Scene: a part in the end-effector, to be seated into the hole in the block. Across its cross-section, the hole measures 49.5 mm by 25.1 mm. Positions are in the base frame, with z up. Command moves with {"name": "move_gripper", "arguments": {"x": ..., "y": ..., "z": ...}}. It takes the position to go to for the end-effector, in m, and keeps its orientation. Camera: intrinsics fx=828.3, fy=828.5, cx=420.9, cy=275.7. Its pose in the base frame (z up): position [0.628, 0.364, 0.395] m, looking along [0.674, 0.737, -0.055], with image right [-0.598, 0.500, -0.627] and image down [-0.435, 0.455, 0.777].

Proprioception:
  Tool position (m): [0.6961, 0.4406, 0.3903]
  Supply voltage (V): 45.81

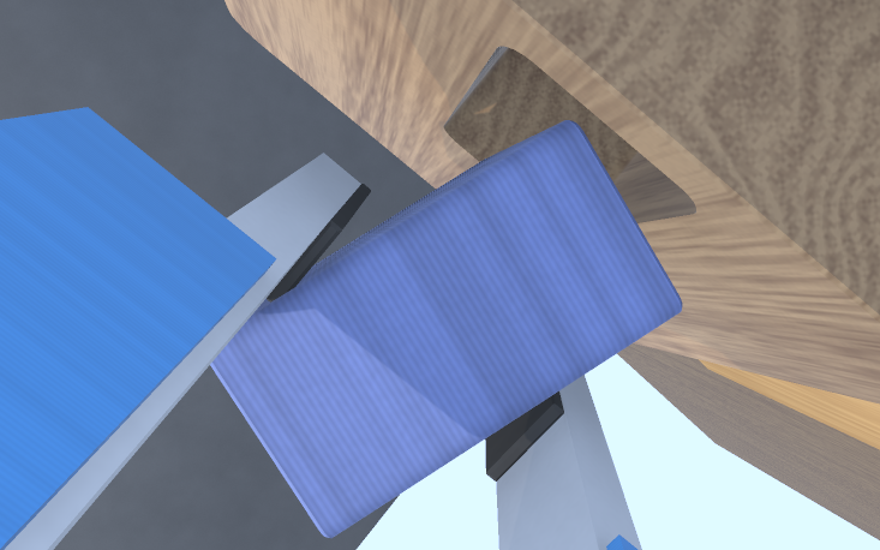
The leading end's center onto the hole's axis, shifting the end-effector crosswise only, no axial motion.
{"name": "move_gripper", "arguments": {"x": 0.7012, "y": 0.4366, "z": 0.3903}}
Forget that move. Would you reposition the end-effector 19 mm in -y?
{"name": "move_gripper", "arguments": {"x": 0.6961, "y": 0.4216, "z": 0.3903}}
